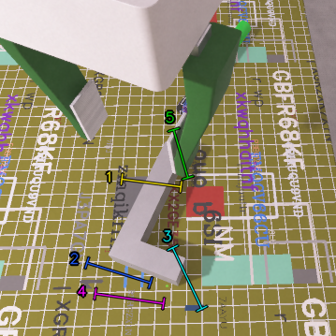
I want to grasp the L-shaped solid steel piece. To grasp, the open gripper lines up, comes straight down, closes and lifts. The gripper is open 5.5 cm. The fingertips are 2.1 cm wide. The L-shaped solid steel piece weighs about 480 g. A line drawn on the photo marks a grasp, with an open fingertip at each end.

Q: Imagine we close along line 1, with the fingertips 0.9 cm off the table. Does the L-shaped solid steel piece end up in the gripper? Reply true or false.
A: true
